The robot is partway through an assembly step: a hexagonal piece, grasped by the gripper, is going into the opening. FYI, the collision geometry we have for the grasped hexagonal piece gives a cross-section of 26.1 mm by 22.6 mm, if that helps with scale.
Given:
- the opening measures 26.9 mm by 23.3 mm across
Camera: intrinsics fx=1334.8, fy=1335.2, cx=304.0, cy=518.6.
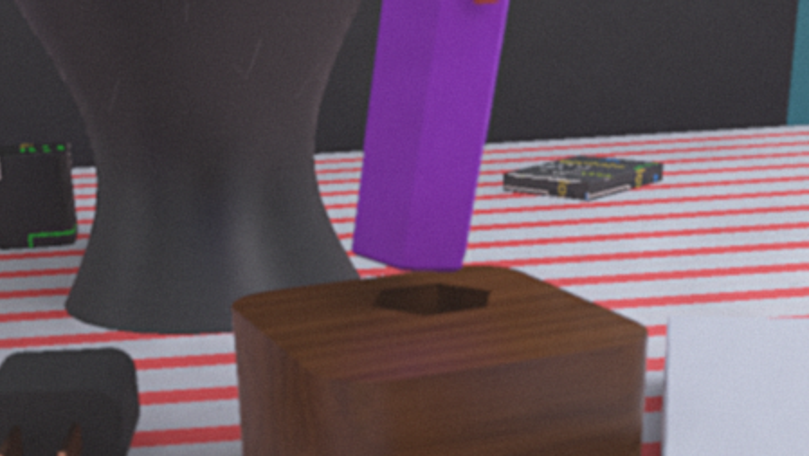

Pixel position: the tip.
[408, 257]
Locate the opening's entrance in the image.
[431, 298]
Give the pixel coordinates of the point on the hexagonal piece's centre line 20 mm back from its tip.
[423, 159]
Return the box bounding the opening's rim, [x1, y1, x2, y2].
[372, 283, 490, 315]
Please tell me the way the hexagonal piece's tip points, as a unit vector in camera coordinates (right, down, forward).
[-0.11, 0.89, 0.44]
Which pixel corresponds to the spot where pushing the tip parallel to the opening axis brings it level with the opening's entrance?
[409, 294]
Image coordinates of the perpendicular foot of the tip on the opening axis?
[431, 260]
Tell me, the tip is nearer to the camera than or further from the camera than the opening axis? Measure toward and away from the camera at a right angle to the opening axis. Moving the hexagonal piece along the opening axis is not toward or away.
further
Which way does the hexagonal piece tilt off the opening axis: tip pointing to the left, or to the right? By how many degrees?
left, 9°
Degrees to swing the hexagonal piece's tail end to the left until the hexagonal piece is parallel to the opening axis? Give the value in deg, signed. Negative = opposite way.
9
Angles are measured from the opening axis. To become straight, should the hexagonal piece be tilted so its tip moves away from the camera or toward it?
It should be tilted so its tip moves toward the camera.
